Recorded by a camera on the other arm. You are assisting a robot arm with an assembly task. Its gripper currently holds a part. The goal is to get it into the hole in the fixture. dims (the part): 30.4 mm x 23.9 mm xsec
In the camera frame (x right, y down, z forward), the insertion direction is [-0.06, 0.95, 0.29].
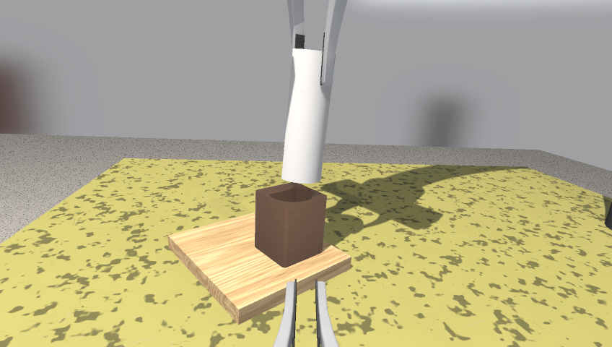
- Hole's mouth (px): [291, 193]
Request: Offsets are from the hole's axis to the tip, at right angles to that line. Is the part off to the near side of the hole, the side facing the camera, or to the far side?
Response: far
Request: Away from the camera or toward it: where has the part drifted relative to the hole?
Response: Away from it
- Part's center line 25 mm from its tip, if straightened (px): [301, 142]
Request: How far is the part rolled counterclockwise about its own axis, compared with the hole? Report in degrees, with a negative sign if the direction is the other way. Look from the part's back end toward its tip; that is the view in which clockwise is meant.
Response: 28
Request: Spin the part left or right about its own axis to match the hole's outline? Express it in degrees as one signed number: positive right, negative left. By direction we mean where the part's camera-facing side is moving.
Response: -28
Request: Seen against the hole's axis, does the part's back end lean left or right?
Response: Right
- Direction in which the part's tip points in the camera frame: [-0.10, 0.96, 0.27]
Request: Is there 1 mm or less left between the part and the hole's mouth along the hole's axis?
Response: No
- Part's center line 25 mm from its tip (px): [303, 142]
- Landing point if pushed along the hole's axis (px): [298, 190]
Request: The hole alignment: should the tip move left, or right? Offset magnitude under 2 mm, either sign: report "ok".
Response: Left
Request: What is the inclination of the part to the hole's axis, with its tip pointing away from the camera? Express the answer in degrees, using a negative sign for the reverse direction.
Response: -1
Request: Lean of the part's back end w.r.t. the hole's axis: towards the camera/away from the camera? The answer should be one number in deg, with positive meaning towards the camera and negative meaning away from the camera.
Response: -1
